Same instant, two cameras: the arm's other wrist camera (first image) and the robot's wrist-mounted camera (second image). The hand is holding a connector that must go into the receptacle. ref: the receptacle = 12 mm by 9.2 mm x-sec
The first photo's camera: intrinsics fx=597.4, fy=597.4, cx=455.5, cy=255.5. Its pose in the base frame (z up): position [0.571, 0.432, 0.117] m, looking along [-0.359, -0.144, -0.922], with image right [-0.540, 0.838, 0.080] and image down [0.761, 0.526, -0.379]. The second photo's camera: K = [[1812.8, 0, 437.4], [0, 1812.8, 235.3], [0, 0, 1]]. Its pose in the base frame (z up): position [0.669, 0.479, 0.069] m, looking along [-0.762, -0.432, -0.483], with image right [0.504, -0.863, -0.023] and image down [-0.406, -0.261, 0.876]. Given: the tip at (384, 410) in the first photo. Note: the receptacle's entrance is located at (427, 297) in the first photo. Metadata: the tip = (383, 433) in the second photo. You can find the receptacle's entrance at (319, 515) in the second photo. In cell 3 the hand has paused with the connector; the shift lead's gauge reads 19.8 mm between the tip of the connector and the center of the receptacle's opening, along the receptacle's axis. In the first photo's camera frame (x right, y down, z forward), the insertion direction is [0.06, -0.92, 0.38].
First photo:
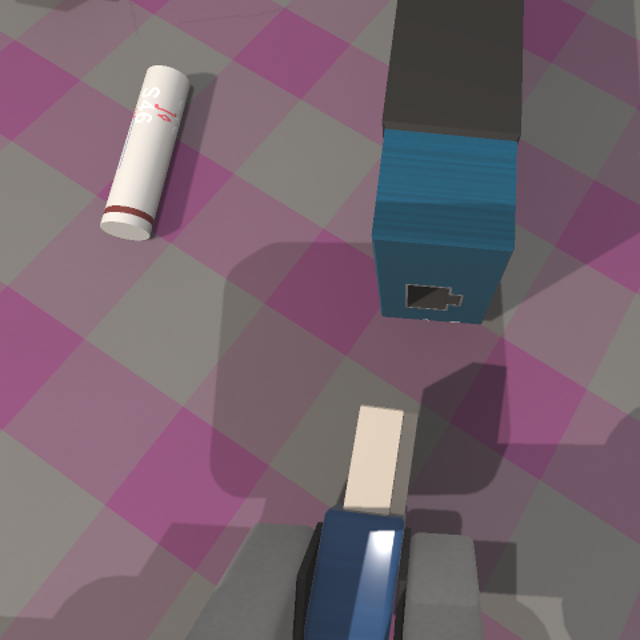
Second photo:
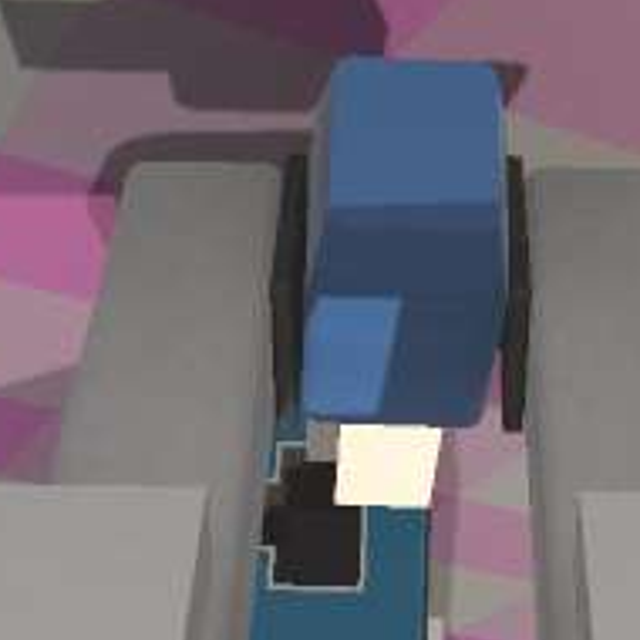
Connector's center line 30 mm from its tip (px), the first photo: (351, 621)
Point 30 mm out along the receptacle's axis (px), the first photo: (412, 479)
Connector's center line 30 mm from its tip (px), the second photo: (408, 204)
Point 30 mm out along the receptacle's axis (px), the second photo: (301, 360)
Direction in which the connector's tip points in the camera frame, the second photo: [-0.07, 0.54, 0.84]
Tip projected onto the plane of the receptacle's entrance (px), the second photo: (386, 526)
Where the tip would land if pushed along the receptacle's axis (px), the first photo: (396, 293)
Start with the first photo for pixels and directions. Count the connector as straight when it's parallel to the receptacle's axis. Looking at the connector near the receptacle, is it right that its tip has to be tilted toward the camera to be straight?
No
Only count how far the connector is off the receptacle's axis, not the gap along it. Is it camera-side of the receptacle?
Yes.
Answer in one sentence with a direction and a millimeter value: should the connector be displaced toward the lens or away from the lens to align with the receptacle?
It should be displaced 0.7 mm away from the lens.
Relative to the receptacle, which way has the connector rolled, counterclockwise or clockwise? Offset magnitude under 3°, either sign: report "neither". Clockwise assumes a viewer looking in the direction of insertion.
neither
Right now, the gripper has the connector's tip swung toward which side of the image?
Right
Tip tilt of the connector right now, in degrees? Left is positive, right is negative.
-3°
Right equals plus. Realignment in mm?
5.5 mm
